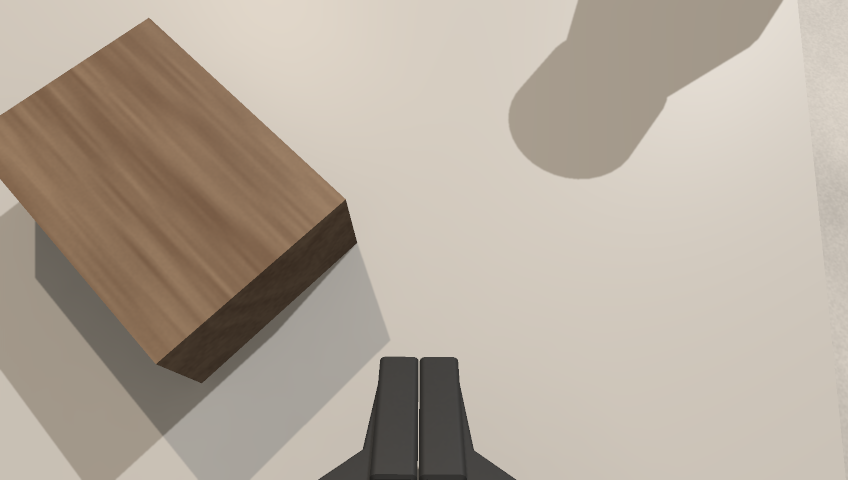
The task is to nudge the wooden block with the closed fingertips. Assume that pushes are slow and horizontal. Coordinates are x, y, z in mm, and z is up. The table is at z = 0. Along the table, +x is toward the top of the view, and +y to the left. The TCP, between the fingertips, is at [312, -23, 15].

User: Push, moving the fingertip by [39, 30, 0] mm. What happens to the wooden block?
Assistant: It slides, and turns counterclockwise by about 15° (seen from above).

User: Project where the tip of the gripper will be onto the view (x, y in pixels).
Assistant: [280, 212]

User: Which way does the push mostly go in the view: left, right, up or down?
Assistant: up

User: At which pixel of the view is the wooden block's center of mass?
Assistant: [174, 193]
